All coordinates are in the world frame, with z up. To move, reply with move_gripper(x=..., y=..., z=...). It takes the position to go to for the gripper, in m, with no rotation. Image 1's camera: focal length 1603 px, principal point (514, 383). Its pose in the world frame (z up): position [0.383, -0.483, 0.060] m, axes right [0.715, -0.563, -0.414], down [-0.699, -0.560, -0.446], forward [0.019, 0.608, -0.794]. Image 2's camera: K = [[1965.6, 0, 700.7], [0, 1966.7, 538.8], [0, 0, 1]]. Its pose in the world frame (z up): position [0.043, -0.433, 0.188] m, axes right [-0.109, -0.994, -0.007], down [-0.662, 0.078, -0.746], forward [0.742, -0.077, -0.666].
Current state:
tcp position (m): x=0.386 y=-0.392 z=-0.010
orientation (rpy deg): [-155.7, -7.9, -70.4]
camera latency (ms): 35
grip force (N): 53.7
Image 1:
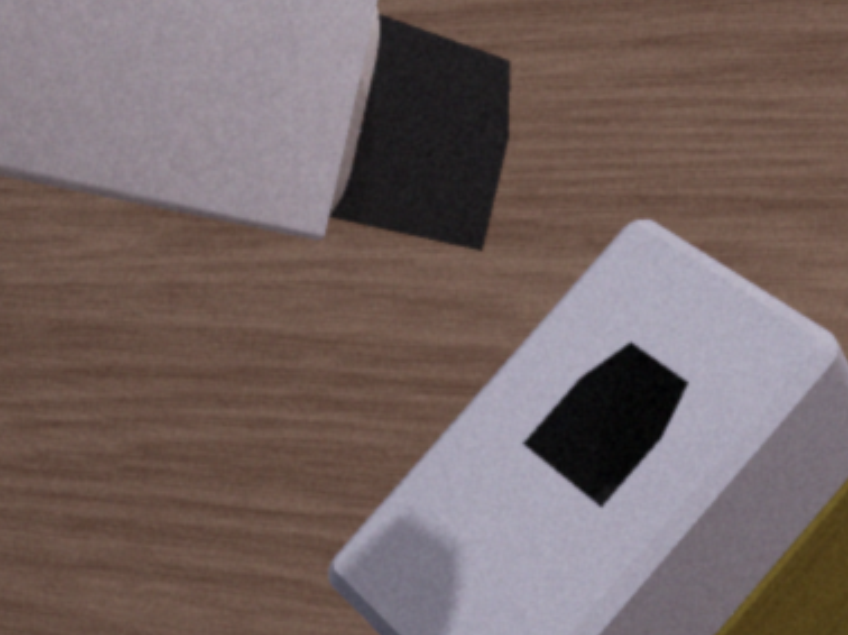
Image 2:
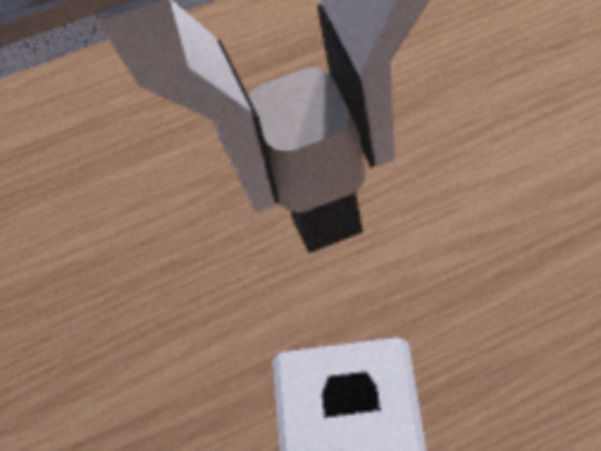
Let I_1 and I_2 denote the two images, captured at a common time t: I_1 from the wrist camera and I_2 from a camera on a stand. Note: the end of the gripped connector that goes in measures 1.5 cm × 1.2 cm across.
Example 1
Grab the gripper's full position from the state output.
x=0.386 y=-0.392 z=-0.010
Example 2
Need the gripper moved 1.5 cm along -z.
move_gripper(x=0.386, y=-0.392, z=-0.025)
